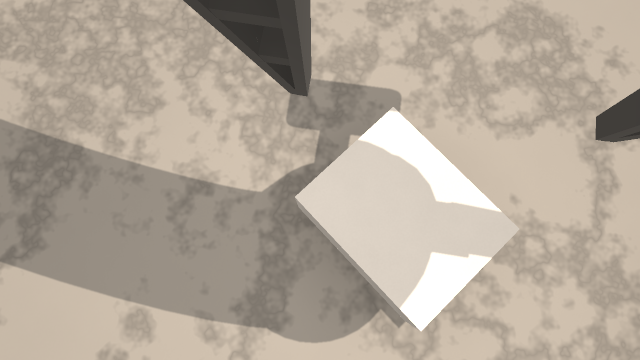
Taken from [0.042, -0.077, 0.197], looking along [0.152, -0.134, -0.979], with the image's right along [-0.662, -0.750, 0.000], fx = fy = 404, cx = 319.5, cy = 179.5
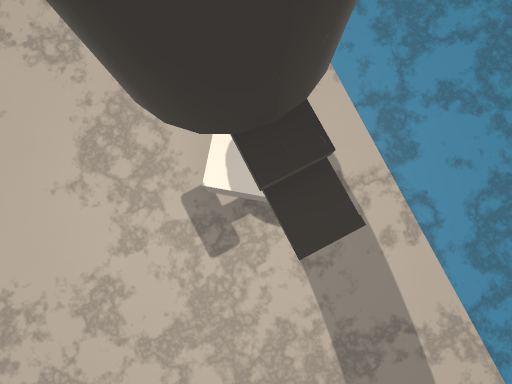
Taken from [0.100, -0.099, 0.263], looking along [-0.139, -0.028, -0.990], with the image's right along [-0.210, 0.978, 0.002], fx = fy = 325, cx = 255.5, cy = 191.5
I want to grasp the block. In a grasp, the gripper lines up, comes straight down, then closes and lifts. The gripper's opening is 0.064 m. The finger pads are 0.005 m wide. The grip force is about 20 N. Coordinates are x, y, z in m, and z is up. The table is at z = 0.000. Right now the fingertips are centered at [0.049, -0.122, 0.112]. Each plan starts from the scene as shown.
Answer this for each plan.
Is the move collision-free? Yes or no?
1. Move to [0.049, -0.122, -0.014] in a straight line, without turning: No
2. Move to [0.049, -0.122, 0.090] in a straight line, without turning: Yes
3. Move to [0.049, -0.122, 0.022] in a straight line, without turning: No
